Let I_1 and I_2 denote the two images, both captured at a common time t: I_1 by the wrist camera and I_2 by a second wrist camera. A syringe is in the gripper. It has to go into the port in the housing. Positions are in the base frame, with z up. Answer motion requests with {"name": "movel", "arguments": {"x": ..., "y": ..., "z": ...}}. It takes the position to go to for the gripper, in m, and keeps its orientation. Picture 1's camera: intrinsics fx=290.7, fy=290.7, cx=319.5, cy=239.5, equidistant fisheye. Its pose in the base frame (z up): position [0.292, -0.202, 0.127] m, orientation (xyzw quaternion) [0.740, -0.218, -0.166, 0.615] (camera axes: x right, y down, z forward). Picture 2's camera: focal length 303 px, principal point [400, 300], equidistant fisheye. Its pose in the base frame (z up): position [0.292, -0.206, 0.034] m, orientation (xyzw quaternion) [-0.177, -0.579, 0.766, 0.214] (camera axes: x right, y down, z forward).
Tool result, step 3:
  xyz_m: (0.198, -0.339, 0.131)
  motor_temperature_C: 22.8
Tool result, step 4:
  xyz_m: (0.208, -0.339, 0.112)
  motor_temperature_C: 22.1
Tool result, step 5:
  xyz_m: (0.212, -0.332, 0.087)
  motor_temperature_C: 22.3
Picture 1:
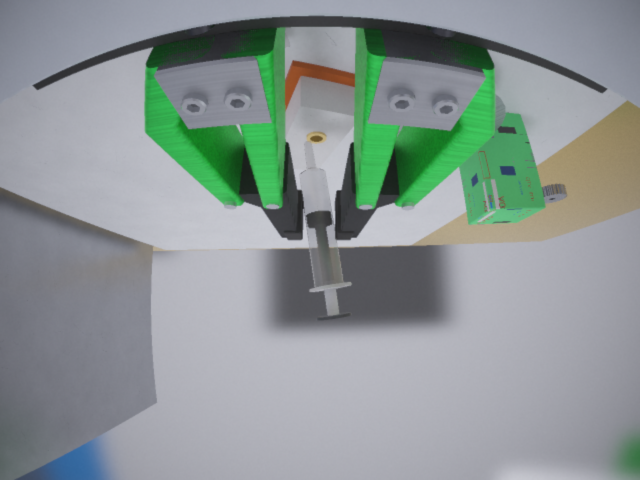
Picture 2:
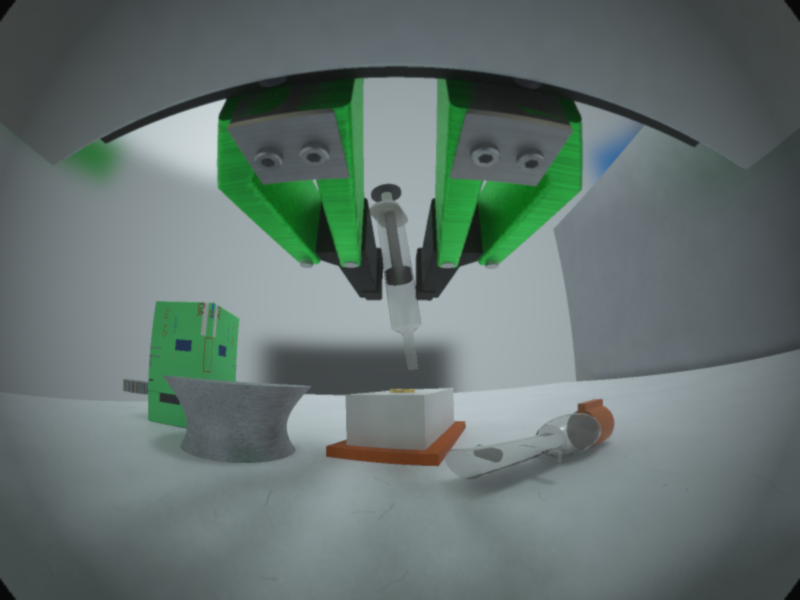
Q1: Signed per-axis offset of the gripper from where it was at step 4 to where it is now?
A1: (0.004, 0.007, -0.025)
